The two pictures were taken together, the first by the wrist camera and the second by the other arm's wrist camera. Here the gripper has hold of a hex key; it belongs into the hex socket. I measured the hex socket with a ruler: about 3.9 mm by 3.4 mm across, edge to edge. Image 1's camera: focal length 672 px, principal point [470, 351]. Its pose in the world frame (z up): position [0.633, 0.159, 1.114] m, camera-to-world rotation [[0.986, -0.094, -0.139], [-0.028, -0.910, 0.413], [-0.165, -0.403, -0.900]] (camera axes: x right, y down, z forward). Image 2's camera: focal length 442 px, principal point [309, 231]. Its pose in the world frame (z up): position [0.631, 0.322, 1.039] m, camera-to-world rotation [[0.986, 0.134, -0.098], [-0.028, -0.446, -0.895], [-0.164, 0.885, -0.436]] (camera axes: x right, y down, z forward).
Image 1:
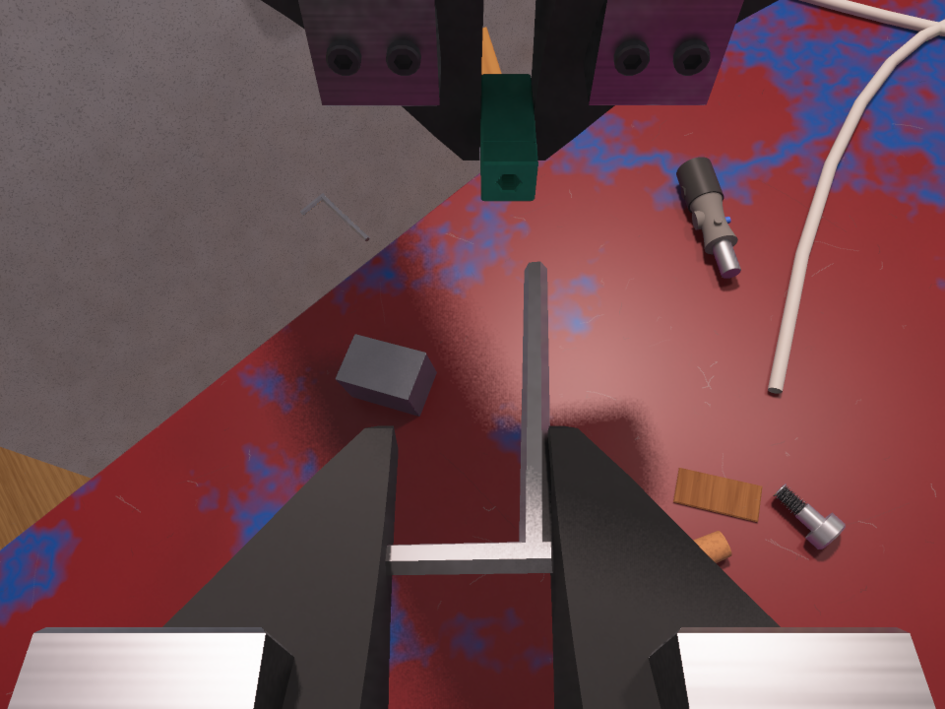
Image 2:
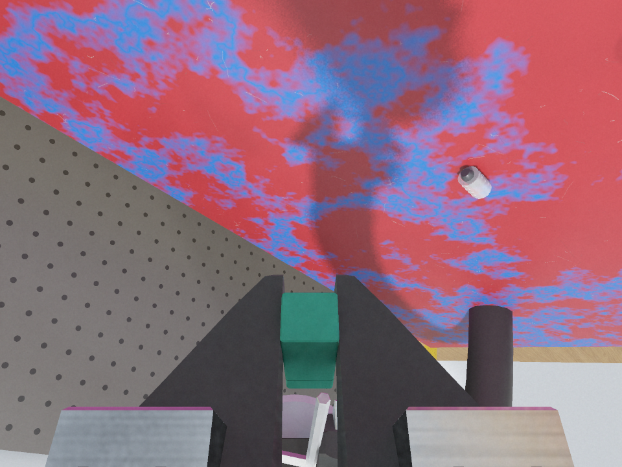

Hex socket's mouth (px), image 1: [508, 183]
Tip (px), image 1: [535, 268]
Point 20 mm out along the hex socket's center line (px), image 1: [513, 276]
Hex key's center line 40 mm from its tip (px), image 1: [535, 510]
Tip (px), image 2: [323, 398]
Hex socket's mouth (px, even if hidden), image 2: [309, 367]
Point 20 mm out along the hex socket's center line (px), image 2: [309, 396]
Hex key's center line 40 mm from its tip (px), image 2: [311, 456]
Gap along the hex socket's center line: 19 mm
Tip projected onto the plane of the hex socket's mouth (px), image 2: [326, 371]
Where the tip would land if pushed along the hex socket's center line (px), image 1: [529, 180]
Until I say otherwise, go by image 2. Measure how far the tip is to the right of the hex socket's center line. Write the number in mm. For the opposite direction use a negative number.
3
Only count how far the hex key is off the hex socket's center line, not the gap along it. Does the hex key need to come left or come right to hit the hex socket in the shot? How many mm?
Left, 3 mm
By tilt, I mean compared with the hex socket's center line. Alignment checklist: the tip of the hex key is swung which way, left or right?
right
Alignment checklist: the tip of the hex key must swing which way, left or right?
left
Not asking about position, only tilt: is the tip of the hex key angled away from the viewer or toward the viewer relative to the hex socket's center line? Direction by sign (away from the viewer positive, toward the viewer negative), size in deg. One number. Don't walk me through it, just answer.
9
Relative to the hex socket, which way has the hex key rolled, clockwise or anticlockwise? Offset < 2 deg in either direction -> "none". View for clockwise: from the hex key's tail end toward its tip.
Anticlockwise
